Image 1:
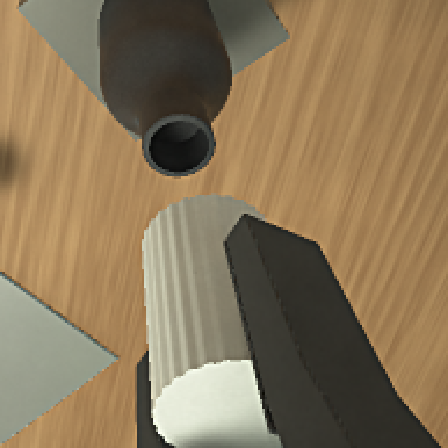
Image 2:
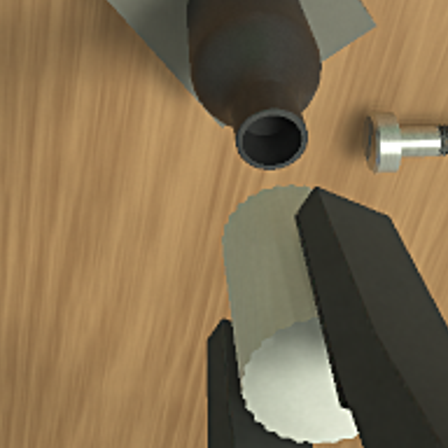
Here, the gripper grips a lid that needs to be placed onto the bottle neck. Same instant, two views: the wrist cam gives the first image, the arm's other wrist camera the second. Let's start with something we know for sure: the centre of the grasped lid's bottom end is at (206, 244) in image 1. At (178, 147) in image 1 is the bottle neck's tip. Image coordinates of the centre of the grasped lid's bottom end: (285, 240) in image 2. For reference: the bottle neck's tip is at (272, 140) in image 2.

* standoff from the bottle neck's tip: 29 mm
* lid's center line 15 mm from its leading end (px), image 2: (303, 303)
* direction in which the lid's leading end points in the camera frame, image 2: [0.00, -0.39, 0.92]

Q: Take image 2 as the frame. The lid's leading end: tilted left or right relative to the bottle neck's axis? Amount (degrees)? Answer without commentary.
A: 2° left

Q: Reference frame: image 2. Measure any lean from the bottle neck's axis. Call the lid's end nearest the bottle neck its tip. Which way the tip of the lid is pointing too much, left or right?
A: It points too much to the left.

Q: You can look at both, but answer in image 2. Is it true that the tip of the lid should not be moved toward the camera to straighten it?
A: No

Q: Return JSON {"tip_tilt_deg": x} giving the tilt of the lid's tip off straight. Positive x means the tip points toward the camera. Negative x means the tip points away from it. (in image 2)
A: {"tip_tilt_deg": -5}
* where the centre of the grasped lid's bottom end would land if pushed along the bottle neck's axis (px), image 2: (264, 140)
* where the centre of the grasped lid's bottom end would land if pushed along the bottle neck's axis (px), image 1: (186, 147)

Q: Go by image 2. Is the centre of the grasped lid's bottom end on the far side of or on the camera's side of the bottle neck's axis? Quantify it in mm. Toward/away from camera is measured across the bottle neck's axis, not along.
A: 0 mm

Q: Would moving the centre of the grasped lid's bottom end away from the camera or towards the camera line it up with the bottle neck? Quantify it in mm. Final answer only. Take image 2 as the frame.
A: 0 mm
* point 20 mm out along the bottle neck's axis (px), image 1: (191, 210)

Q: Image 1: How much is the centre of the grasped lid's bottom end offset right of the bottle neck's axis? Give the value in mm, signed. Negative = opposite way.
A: 1

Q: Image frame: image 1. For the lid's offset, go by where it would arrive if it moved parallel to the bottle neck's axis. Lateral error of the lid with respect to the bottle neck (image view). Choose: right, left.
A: Right
